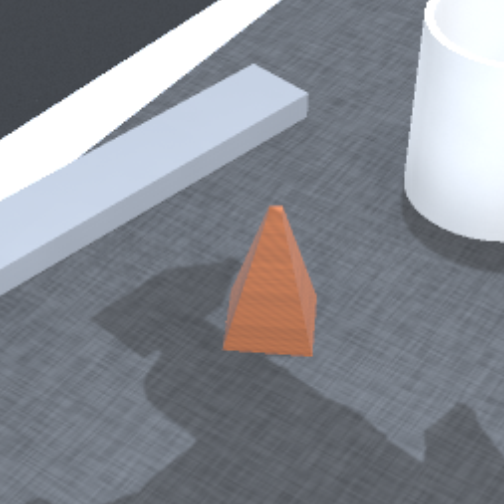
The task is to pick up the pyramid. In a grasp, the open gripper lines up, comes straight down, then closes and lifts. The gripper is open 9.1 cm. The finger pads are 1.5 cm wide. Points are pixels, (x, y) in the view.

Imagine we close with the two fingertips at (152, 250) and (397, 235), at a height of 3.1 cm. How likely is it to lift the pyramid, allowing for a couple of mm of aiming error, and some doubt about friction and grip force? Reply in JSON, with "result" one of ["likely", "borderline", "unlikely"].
{"result": "likely"}
